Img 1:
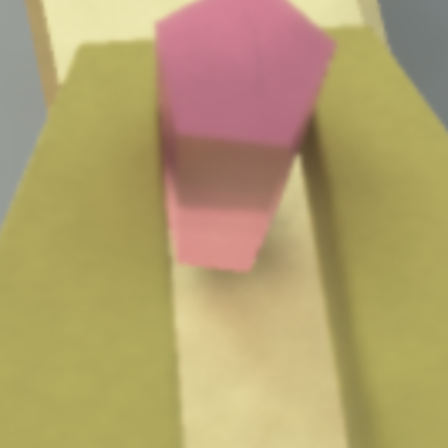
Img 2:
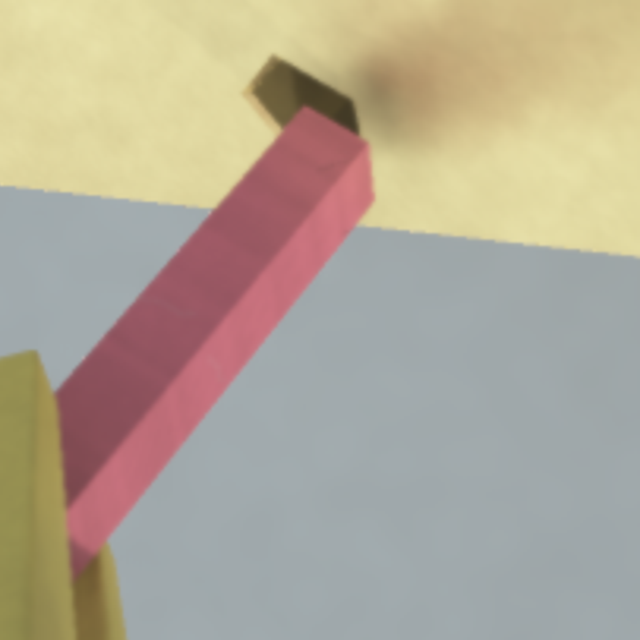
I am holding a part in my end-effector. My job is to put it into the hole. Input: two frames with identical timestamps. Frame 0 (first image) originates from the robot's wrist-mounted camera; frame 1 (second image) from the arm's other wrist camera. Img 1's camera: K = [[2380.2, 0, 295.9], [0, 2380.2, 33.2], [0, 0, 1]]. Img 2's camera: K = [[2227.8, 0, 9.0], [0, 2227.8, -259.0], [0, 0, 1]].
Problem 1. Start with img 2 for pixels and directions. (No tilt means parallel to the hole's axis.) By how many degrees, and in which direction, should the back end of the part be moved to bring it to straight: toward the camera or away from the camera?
8°, away from the camera

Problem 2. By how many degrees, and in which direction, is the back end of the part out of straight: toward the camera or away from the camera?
8°, toward the camera

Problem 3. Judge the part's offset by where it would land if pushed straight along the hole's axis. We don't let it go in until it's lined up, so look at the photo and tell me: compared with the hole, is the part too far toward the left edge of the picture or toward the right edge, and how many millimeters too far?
Toward the right edge, 2.5 mm

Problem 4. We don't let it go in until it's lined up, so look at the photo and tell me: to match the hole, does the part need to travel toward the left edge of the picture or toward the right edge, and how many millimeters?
Toward the left edge, 2.5 mm

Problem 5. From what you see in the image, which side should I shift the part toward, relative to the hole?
The left

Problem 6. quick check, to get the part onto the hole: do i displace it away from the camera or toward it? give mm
away from the camera, 2.5 mm
